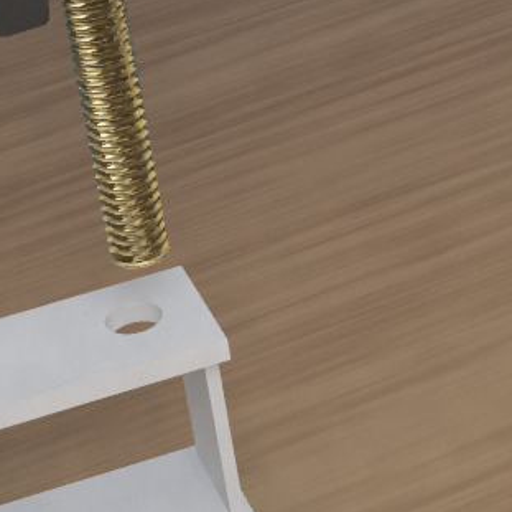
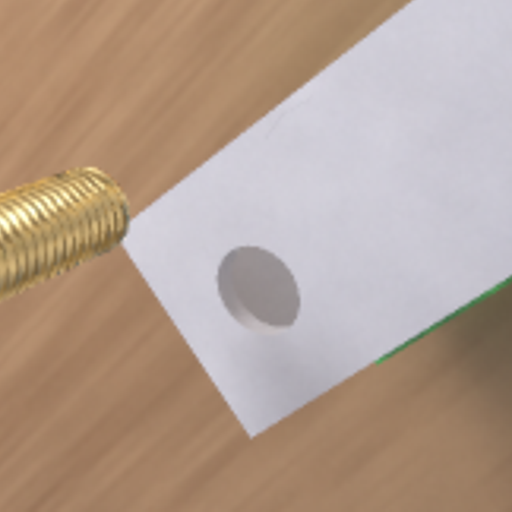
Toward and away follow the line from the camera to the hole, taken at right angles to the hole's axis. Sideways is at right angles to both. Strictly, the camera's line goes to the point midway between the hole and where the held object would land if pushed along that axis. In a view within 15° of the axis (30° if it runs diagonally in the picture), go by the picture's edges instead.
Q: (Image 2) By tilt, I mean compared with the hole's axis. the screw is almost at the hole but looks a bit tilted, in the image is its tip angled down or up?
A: its tip is angled up.

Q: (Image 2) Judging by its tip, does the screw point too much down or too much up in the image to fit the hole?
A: up

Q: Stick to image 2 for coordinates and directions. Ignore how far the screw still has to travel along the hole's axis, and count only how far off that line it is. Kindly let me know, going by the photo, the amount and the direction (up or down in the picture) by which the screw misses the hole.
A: Up, 17.6 mm

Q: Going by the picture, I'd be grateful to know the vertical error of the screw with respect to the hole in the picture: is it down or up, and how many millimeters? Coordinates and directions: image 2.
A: Up, 17.6 mm

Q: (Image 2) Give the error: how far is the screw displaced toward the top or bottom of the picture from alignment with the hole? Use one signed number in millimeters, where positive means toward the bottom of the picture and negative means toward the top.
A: -17.6 mm

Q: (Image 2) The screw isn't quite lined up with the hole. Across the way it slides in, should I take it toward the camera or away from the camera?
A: toward

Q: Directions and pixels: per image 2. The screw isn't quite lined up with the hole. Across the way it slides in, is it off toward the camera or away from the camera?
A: away

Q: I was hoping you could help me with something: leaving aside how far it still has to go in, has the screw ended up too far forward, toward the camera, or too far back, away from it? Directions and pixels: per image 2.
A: back
